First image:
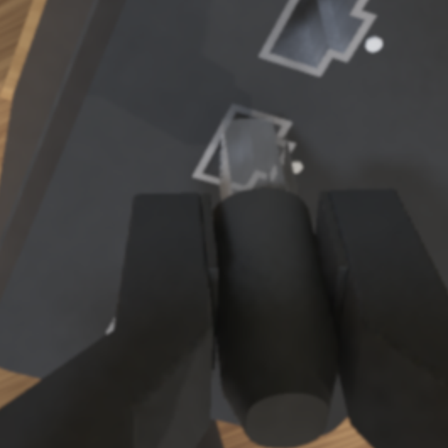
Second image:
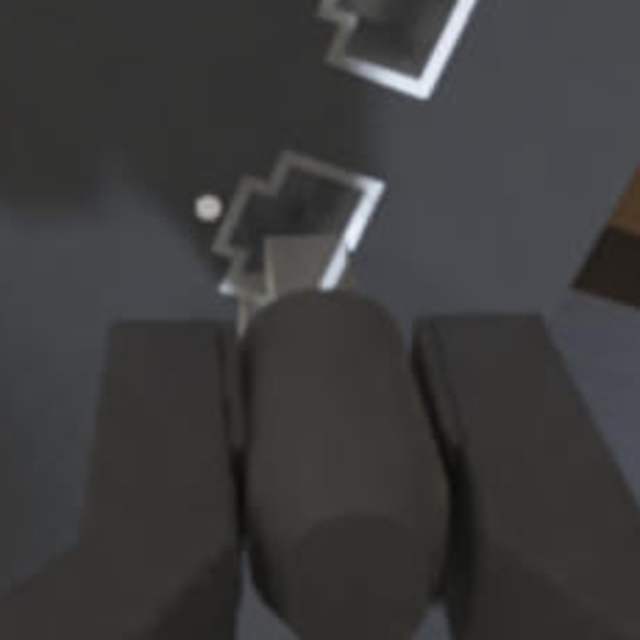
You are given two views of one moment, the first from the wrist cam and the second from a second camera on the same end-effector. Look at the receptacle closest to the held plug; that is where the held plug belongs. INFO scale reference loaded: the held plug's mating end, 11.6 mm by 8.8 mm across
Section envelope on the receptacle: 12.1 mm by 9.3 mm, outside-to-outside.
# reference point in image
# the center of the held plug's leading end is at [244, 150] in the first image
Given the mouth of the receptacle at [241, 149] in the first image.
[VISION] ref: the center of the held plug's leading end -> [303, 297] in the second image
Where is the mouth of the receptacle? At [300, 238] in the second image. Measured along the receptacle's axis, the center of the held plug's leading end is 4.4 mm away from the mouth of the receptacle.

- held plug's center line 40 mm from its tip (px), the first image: [282, 396]
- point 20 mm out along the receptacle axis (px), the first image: [252, 249]
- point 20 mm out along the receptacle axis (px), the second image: [326, 347]
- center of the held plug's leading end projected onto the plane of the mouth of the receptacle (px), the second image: [298, 275]
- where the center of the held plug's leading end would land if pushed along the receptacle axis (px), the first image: [242, 130]
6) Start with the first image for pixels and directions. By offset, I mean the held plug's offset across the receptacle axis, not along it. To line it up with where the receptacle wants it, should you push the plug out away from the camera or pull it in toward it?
Push out
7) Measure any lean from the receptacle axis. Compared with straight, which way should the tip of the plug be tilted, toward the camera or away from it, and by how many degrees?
Away from the camera, 3°
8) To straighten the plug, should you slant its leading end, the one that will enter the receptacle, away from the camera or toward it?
away
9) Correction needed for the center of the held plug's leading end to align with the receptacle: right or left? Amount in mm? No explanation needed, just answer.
left, 0.5 mm
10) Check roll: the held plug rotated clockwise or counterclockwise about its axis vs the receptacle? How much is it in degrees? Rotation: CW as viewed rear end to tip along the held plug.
counterclockwise, 22°
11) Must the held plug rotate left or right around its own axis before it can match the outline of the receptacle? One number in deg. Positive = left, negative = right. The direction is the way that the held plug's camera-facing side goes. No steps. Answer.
-22
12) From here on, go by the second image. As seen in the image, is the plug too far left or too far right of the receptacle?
Too far left
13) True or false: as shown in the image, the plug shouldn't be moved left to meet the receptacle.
True
